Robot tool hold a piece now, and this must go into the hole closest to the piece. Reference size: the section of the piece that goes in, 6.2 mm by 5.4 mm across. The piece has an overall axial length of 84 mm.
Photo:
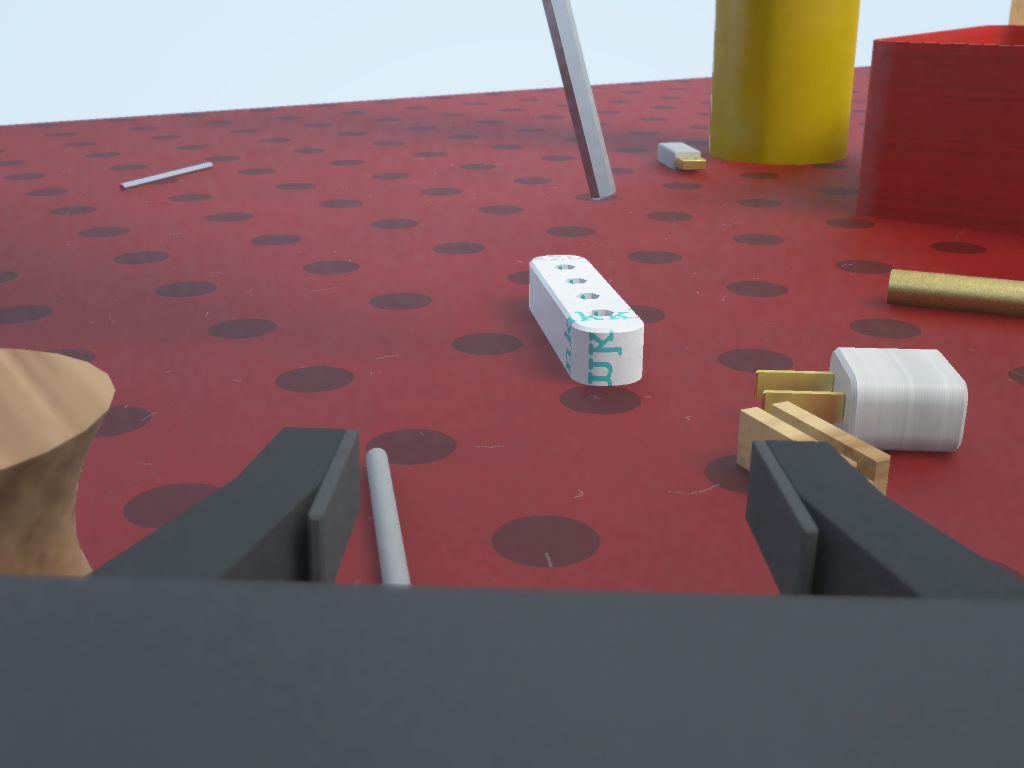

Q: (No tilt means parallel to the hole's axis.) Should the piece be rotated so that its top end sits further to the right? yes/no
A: yes

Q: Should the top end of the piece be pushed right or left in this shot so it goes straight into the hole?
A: Right.

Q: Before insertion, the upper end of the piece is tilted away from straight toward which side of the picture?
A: Left
